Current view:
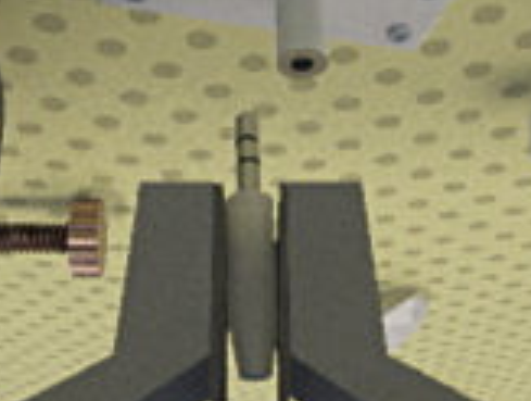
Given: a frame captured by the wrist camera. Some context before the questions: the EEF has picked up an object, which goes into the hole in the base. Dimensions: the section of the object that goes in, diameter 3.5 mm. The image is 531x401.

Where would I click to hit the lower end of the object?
[246, 115]
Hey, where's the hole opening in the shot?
[302, 64]
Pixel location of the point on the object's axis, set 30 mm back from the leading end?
[253, 309]
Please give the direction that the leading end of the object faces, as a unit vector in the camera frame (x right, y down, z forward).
[-0.04, -0.92, 0.40]
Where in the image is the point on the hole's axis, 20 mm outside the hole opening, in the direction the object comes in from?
[306, 184]
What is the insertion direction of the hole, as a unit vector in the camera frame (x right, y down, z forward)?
[-0.01, -0.93, 0.38]
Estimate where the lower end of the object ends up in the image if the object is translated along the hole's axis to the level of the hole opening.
[246, 69]
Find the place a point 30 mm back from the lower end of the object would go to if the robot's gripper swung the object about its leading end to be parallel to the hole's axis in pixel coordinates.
[248, 311]
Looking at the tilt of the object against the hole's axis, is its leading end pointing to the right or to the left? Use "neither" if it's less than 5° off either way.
neither
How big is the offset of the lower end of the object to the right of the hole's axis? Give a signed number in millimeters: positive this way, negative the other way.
-8
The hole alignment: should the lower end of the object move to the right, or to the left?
Right
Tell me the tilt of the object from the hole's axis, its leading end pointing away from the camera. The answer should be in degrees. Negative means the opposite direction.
1
